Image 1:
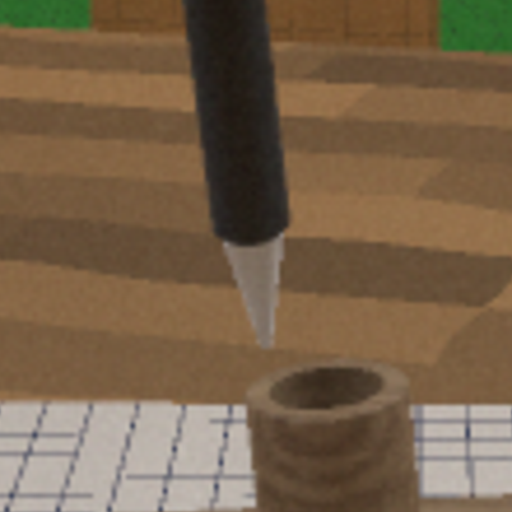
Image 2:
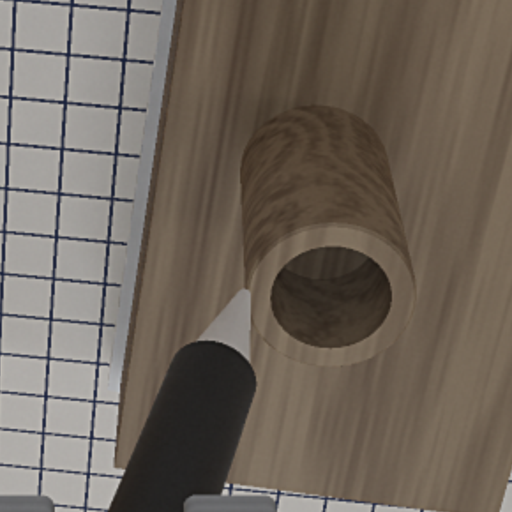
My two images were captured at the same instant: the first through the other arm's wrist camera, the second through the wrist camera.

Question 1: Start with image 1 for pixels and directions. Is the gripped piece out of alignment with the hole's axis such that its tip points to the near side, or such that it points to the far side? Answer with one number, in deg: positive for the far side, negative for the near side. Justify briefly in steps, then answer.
If it were straight, the gripped piece would be seen about 70° from end-on
It's seen about 58° from end-on
Its rear end leans 70 - 58 = 12° to the near side, so its tip points to the far side
So: +12
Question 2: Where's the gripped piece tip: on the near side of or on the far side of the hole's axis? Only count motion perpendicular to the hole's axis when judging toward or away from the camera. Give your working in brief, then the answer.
Image 1: tip at [266, 344], hole at [326, 387]
Image 2: tip at [244, 294], hole at [330, 298]
Let g be the gap along the axis, d the offset away from image 1's camera, and s the offset to the right in image 1
s ≈ -7.2 mm
In image 1 it looks 6.1 mm out along the axis: 0.94 g + 0.35 d = 6.1
In image 2 it looks -10.1 mm across the axis (right is positive): 0.99 d - 0.17 s = -10.1
Solving: g = 10.7 mm, d = -11.4 mm
So: Near side
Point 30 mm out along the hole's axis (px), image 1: [304, 169]
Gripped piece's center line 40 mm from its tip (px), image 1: [231, 60]
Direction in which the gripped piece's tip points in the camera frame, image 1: [0.12, 0.87, 0.48]
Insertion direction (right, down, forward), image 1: [0.11, 0.96, 0.27]
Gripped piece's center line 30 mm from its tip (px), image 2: [187, 446]
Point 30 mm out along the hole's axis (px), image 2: [350, 447]
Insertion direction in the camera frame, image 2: [0.07, -0.42, 0.91]
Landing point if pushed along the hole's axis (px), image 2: [242, 247]
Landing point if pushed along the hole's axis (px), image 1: [274, 425]
